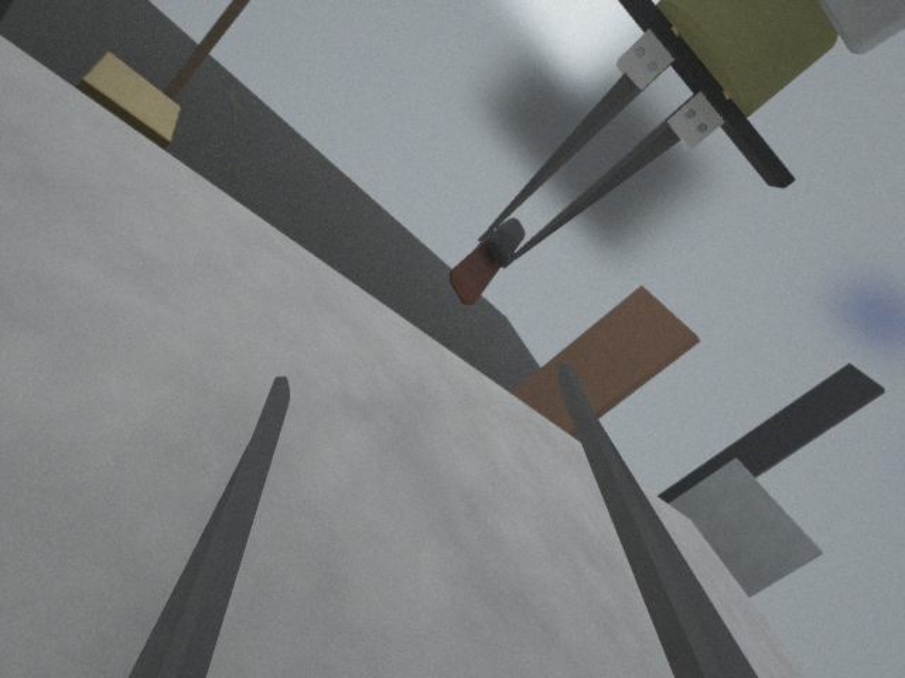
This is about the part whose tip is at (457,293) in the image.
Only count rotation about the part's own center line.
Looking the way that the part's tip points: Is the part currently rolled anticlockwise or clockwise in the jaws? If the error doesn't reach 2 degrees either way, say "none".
anticlockwise
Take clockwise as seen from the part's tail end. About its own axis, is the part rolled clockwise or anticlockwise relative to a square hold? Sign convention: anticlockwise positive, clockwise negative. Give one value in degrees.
+12
